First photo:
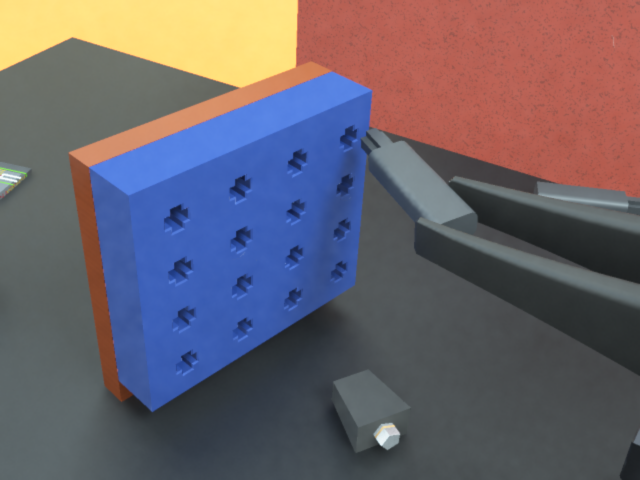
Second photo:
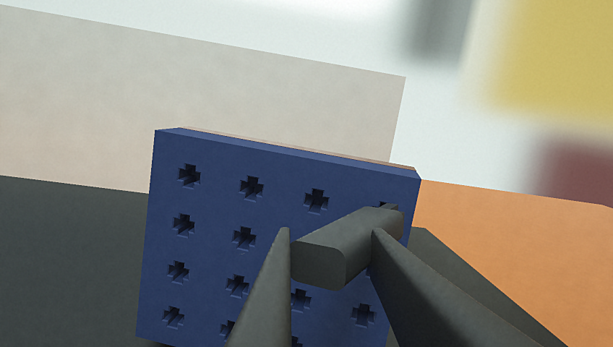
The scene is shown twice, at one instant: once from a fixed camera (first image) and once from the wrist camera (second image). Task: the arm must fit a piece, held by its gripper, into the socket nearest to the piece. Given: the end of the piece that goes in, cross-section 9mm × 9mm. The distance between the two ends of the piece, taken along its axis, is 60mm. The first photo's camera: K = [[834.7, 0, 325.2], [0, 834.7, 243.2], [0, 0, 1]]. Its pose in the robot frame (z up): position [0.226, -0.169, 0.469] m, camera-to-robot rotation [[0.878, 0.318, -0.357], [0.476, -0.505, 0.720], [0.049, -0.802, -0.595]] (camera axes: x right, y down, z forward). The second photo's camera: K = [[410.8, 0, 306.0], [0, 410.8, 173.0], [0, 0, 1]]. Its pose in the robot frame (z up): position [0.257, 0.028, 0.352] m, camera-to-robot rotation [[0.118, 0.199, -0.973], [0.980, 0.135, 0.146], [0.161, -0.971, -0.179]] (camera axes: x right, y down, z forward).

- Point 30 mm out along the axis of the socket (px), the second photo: [386, 238]
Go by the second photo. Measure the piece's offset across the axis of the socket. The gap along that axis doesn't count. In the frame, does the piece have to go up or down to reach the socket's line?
It has to go down in the frame.
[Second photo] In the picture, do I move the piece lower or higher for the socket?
Move it lower in the picture.
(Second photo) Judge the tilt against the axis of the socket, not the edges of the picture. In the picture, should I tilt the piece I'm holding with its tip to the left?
Yes
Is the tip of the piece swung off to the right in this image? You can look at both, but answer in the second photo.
Yes.
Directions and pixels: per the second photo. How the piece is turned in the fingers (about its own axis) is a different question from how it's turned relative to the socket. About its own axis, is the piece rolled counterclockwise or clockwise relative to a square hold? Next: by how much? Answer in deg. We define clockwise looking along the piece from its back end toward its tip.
0°
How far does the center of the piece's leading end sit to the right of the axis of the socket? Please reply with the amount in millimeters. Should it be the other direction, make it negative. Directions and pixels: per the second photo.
2.9
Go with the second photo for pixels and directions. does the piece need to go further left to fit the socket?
yes
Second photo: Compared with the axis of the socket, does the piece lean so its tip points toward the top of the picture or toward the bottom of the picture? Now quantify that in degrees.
Down, 1°
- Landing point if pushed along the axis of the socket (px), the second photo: [391, 209]
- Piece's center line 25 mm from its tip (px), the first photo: [403, 173]
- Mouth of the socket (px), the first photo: [349, 138]
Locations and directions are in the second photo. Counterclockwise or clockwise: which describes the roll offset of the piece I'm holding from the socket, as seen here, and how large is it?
Counterclockwise, 8°.
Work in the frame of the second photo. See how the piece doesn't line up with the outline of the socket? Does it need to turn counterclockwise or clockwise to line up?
clockwise
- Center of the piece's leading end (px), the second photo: [392, 215]
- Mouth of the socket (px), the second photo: [383, 215]
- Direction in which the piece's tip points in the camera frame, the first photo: [-0.42, -0.58, 0.69]
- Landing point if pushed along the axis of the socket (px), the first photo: [354, 130]
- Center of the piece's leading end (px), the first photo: [371, 138]
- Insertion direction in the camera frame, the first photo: [-0.71, -0.45, 0.54]
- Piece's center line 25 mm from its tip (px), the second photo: [367, 231]
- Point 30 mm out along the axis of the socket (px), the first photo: [409, 170]
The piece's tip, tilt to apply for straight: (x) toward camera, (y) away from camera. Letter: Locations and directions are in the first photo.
x
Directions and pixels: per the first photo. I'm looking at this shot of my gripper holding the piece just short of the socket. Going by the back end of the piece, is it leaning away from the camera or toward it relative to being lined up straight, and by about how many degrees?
Toward the camera, 15°
